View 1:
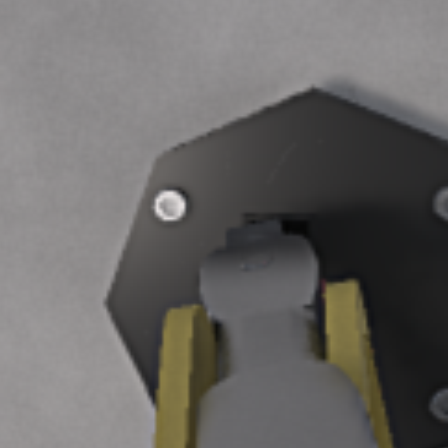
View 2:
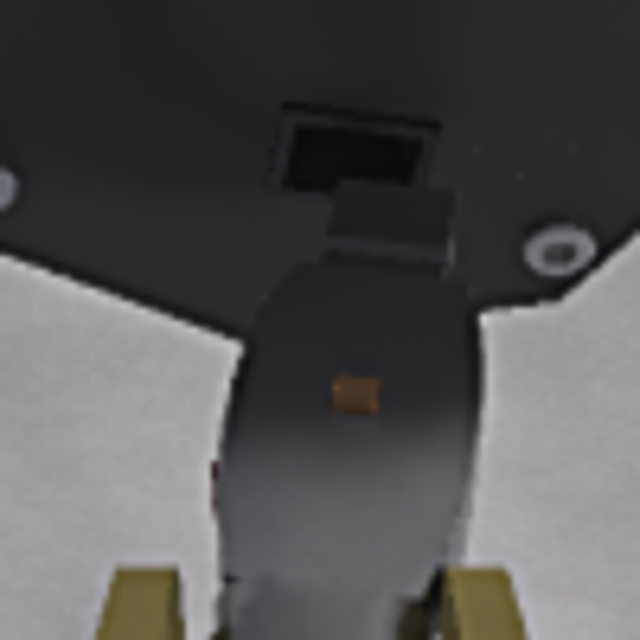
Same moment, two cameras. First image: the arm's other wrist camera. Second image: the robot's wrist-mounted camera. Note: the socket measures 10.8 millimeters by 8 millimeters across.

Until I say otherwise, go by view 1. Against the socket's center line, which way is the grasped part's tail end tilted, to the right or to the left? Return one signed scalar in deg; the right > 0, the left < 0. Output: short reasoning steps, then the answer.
Tip at (255, 241)
50 mm back along its center line: (271, 356)
If it were straight, that would be at (211, 315)
The difference has a component of 59.8 px to the right
At about 7.46 px/mm, that's 59.8 / 7.46 = 8.0 mm
Its tail end leans asin(8.0 / 50) = 9° that way, so its tip points to the left
Answer: +9
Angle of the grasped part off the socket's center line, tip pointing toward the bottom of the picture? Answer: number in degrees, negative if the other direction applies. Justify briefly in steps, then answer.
Tip at (255, 241)
50 mm back along its center line: (271, 356)
If it were straight, that would be at (211, 315)
The difference has a component of 41.5 px toward the bottom of the picture
At about 7.14 px/mm, that's 41.5 / 7.14 = 5.8 mm
Its tail end leans asin(5.8 / 50) = 7° that way, so its tip points toward the top of the picture
Answer: -7
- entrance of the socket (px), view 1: (280, 241)
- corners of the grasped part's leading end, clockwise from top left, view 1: (226, 229), (277, 218), (284, 252), (234, 263)
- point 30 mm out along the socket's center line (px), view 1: (261, 280)
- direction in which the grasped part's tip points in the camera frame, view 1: [-0.02, -0.42, 0.91]
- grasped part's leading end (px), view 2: (396, 214)
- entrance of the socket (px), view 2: (352, 164)
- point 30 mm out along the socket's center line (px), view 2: (353, 454)
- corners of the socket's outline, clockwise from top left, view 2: (295, 123), (425, 139), (406, 203), (281, 188)
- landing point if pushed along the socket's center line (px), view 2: (395, 178)
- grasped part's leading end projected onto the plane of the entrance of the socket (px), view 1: (258, 236)
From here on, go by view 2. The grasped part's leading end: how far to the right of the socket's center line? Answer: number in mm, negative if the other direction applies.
+3.6
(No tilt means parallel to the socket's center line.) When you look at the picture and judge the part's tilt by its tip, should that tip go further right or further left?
The tip should go further left.
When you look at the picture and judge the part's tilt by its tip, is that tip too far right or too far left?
The tip is too far right.
